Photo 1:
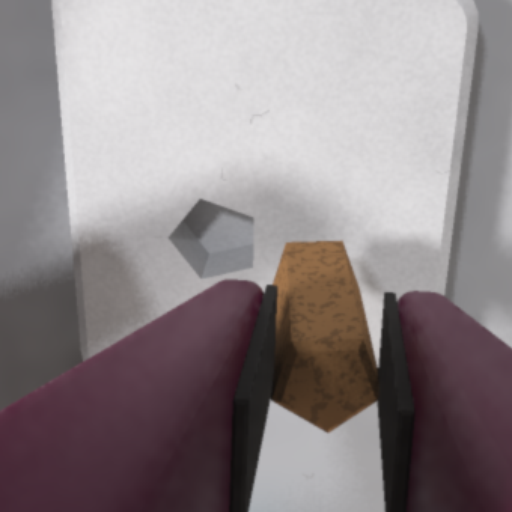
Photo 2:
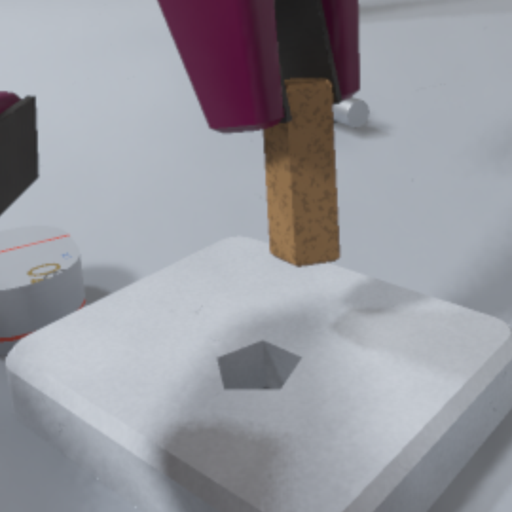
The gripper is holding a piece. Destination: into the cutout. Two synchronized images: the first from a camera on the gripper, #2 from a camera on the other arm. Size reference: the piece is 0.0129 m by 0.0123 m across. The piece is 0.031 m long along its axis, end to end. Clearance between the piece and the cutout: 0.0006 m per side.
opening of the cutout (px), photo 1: (215, 240)
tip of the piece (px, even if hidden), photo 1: (314, 274)
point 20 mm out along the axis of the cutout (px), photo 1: (194, 305)
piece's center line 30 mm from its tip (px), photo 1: (327, 382)
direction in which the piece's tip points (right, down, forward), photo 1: [-0.04, -0.38, 0.93]
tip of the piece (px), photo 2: (308, 256)
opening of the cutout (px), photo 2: (257, 365)
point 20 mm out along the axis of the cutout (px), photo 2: (249, 250)
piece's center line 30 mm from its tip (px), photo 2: (299, 86)
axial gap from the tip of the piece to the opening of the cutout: 12.1 mm
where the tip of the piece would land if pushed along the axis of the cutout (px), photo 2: (311, 319)
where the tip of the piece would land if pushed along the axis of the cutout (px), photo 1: (318, 236)
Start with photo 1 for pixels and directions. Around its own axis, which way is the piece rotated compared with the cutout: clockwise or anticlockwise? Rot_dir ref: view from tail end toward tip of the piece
anticlockwise
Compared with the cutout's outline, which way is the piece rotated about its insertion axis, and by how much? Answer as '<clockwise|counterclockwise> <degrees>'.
counterclockwise 21
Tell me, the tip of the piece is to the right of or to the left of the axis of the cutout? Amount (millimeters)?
right, 15.6 mm
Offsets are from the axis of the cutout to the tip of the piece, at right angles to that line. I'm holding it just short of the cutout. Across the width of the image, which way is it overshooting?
To the right.
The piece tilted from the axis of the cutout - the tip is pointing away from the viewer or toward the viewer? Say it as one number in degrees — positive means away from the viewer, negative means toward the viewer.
+6
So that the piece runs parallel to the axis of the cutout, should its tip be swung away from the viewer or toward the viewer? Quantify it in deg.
toward, 6°
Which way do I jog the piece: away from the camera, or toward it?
away
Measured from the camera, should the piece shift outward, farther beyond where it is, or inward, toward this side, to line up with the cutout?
Outward
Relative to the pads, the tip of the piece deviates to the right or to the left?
left
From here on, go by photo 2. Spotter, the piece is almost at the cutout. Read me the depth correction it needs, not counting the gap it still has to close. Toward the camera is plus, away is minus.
+13.0 mm
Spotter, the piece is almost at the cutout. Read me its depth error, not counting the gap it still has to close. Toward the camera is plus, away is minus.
-13.0 mm
